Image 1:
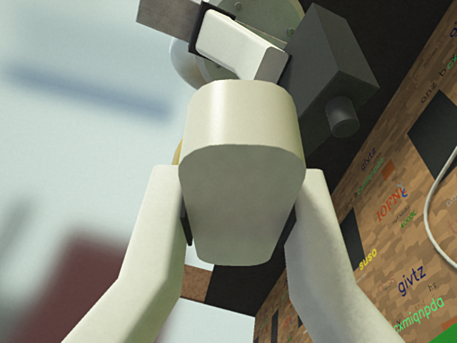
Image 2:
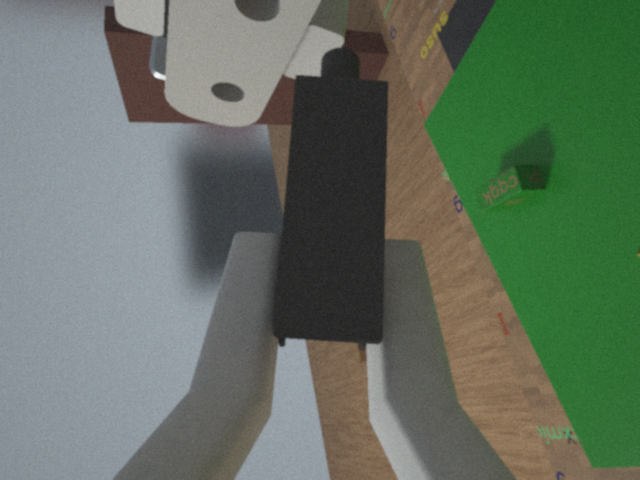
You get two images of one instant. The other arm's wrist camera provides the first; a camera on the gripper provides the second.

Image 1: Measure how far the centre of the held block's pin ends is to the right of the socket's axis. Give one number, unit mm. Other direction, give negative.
19.2
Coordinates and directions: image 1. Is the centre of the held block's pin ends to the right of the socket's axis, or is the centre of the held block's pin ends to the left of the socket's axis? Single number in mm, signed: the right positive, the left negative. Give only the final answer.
19.2
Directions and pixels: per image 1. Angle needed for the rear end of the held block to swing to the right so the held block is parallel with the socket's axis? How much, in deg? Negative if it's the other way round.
1.0
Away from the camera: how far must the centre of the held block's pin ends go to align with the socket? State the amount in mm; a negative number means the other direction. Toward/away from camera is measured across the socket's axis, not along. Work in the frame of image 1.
-6.6
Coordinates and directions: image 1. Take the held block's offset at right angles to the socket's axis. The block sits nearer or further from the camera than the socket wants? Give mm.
Further, 6.6 mm.
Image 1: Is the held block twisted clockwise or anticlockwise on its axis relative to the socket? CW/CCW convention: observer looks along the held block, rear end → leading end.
Anticlockwise
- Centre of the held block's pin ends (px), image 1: (313, 160)
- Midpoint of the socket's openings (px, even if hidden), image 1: (244, 171)
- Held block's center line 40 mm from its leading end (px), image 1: (294, 76)
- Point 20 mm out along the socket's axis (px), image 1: (244, 119)
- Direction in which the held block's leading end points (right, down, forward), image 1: [-0.01, 0.81, -0.58]
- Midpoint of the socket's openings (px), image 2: (240, 55)
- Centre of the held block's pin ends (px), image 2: (335, 104)
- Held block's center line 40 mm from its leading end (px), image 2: (324, 296)
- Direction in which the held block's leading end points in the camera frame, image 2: [0.06, -0.97, 0.24]
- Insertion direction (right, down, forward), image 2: [0.04, -0.97, 0.23]
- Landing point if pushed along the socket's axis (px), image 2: (336, 79)
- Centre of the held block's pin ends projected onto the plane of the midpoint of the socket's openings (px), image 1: (316, 177)
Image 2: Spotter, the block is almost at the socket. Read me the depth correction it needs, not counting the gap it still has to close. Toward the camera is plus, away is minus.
+3.8 mm
